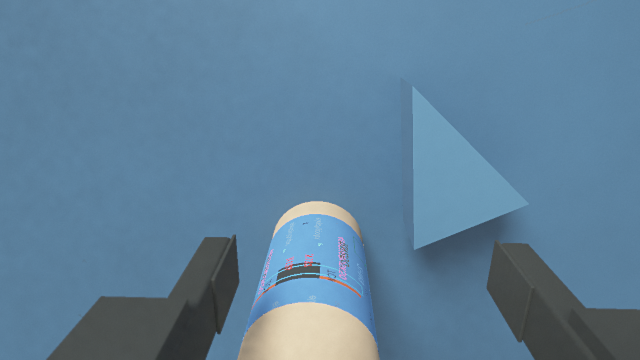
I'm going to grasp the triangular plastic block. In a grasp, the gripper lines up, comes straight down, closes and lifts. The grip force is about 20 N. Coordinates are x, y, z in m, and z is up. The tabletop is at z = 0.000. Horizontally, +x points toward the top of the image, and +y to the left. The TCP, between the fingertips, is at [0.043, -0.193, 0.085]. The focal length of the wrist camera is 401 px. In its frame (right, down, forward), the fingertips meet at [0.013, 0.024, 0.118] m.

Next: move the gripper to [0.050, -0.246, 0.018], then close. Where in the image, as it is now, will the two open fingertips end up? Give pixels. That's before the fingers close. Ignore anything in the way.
[387, 166] and [557, 169]

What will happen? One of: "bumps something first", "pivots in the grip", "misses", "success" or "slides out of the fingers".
success

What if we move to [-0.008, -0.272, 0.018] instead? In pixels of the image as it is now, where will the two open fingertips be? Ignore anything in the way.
[433, 277] and [586, 281]

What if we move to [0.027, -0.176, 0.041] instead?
[222, 235] and [401, 239]

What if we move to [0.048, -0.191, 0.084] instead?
[229, 242] and [484, 248]

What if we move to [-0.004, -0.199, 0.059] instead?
[274, 325] and [461, 330]

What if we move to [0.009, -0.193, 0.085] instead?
[245, 351] and [473, 357]

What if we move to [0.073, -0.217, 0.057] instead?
[318, 137] and [542, 140]

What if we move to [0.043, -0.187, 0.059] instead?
[235, 218] and [443, 222]

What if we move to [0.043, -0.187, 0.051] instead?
[241, 209] and [438, 212]
